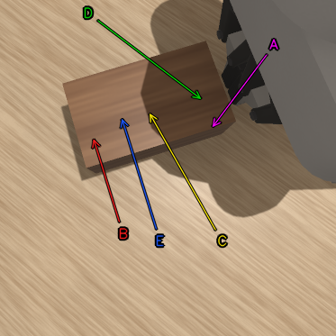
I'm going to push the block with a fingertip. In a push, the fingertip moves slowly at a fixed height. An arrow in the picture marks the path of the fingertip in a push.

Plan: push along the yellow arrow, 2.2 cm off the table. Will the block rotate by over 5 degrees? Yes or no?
No

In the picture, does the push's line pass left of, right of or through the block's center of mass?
Through it

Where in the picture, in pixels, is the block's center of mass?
(148, 110)

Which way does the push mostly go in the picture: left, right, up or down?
up

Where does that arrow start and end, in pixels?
From (215, 229) to (150, 114)
